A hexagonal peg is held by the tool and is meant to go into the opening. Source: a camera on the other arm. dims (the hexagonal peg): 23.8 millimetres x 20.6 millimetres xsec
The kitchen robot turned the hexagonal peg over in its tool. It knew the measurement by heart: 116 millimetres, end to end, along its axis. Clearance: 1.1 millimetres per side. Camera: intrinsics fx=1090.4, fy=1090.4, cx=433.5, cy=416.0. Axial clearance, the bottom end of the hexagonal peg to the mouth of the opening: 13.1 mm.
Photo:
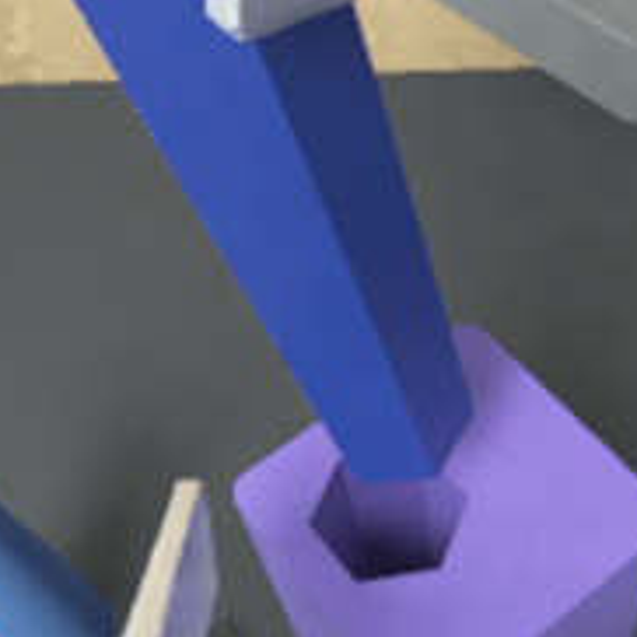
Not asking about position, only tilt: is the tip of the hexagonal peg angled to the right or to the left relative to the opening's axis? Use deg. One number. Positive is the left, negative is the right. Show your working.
Tip at (399, 421)
50 mm back along its center line: (314, 229)
If it were straight, that would be at (367, 199)
The difference has a component of 57.5 px to the left
At about 8.85 px/mm, that's 57.5 / 8.85 = 6.5 mm
Its back end leans asin(6.5 / 50) = 7° that way, so its tip points to the right
Answer: -7

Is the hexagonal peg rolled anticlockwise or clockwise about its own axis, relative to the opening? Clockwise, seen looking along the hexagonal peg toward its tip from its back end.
clockwise

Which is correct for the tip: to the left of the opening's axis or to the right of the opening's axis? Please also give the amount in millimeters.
right, 3.8 mm

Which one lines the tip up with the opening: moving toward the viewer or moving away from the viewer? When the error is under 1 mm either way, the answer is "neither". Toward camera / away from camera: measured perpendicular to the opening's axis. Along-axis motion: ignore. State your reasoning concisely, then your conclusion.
Tip at (399, 421), opening at (388, 510)
Gap along the axis ≈ 13.1 mm
Pushed straight in, it lands at (405, 462)
Its miss has a component of 45.1 px away from the viewer
Scale that way ≈ 5.5 px/mm
Offset = 45.1 / 5.5 = 8.2 mm
Answer: toward

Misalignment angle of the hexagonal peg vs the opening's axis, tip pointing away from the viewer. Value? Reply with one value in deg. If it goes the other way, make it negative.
3

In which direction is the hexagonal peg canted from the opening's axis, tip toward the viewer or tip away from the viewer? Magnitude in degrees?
away, 3°

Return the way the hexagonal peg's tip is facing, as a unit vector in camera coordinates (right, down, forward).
[0.16, 0.44, 0.88]

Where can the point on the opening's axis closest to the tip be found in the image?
(381, 472)

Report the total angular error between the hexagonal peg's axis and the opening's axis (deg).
8°
